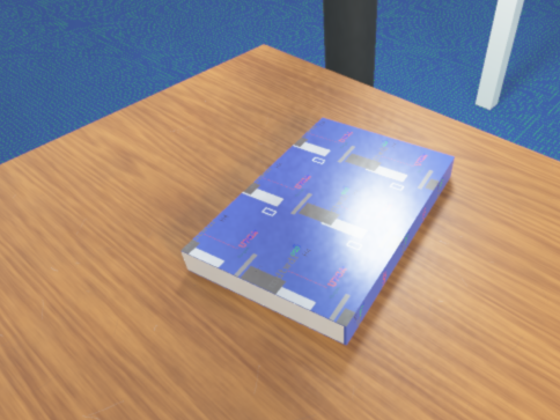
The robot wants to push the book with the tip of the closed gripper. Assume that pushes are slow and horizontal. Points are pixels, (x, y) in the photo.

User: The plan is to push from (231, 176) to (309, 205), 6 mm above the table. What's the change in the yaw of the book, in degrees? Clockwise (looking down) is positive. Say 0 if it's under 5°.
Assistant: 0
